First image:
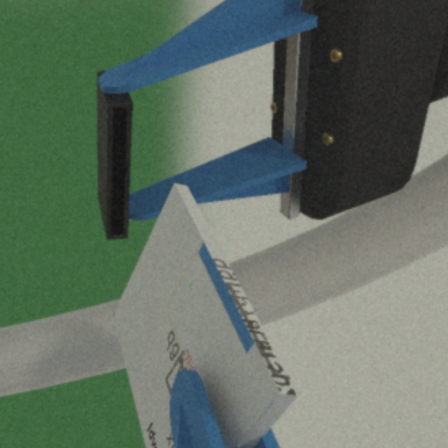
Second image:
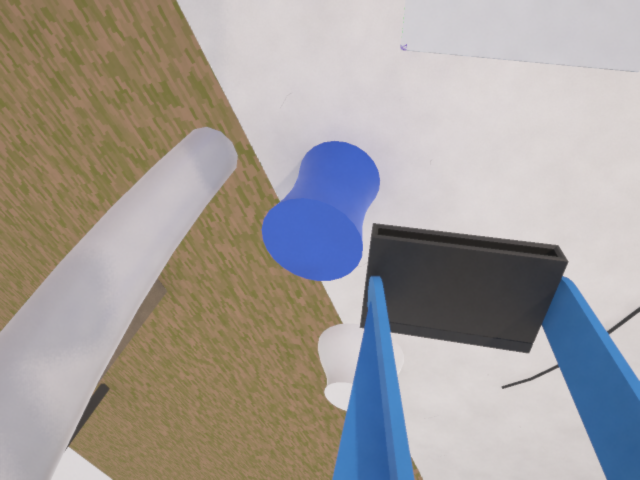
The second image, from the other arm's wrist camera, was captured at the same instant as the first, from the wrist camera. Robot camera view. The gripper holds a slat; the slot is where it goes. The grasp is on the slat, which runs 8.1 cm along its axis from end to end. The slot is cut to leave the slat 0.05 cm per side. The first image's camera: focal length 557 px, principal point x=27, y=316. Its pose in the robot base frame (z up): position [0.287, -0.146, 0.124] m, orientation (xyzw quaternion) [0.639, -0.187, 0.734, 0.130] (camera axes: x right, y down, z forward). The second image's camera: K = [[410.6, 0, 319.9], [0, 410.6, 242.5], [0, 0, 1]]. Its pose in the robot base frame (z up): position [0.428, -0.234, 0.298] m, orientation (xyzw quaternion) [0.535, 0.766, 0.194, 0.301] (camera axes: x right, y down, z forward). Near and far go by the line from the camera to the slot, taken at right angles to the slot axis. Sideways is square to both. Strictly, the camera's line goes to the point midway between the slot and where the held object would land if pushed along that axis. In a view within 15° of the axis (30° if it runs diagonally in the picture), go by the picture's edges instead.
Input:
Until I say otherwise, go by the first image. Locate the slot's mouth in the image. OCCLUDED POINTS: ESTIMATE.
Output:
x=118, y=177

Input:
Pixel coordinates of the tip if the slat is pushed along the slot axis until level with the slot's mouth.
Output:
x=124, y=181

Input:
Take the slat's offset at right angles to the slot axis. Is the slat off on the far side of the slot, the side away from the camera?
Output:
Yes

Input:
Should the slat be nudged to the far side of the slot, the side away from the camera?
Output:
No

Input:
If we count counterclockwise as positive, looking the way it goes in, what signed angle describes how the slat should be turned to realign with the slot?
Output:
19°

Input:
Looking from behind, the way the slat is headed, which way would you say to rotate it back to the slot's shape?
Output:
Counterclockwise.

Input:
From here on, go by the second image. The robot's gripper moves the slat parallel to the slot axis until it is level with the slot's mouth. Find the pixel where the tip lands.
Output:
x=460, y=243

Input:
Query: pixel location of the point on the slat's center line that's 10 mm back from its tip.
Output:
x=519, y=11

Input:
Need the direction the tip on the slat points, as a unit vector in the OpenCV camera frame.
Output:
[-0.01, 0.83, 0.55]

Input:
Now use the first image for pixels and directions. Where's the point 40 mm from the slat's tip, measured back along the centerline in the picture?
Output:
x=177, y=341

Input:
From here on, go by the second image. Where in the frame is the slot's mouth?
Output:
x=465, y=240

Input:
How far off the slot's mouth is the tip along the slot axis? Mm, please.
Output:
52 mm

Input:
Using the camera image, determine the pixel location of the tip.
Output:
x=507, y=58

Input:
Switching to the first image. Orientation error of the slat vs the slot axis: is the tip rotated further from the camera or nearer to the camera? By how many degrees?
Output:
nearer, 2°

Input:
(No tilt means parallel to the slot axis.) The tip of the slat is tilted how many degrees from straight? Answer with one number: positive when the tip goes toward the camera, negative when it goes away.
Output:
+2°

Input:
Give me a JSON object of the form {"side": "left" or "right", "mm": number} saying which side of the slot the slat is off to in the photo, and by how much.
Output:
{"side": "right", "mm": 2}

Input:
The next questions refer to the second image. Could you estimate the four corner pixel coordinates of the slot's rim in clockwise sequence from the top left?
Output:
x=378, y=225, x=554, y=247, x=559, y=256, x=377, y=233

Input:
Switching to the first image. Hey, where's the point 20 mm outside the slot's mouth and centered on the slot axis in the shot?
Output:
x=125, y=202

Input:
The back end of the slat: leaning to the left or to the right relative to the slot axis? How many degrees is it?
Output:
right, 2°

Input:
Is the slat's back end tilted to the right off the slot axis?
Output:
yes

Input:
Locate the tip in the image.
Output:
x=146, y=255

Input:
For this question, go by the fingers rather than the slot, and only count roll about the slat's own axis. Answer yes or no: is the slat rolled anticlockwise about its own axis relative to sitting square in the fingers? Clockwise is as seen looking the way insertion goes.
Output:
no
